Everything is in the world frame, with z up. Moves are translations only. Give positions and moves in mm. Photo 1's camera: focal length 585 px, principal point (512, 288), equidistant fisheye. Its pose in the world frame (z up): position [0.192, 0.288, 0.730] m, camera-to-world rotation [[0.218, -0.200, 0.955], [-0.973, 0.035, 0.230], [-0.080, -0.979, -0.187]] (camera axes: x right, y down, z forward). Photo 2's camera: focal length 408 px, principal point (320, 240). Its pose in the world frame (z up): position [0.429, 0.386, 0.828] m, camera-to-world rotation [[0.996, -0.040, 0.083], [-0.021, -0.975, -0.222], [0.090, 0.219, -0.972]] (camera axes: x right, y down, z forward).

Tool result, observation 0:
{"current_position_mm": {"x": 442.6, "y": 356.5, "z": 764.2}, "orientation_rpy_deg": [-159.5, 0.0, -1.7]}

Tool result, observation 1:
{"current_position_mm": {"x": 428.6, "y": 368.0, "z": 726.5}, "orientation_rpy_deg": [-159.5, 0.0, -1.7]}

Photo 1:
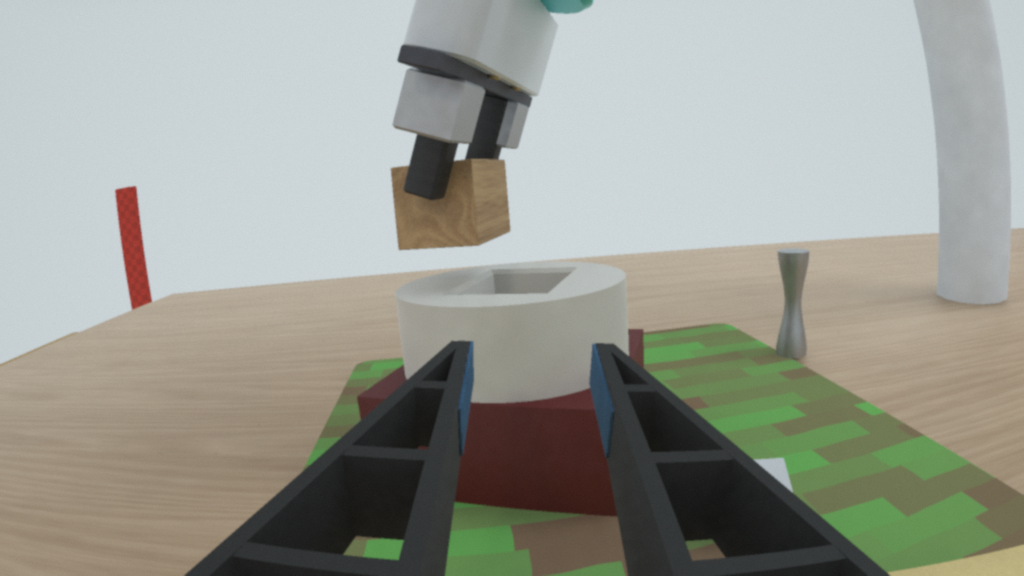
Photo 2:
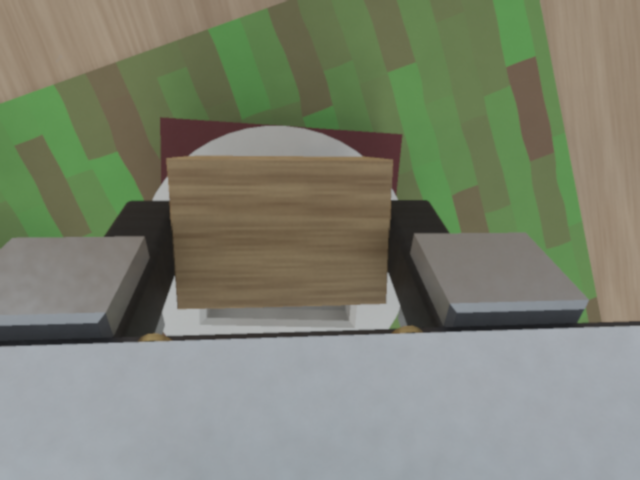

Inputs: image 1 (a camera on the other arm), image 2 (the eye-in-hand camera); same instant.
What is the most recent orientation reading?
[-159.5, 0.0, -1.7]

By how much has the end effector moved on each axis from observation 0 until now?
{"x": -14.0, "y": 11.5, "z": -37.7}

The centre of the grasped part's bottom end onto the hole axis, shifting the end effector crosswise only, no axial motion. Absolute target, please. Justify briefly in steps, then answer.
Now at {"x": 428.6, "y": 368.0, "z": 726.5}
Move by {"x": -1.6, "y": -23.8, "z": 0.0}
x: 428.6 - 1.6 = 427.0
y: 368.0 - 23.8 = 344.2
z: 726.5 + 0.0 = 726.5
Final answer: {"x": 427.0, "y": 344.2, "z": 726.5}
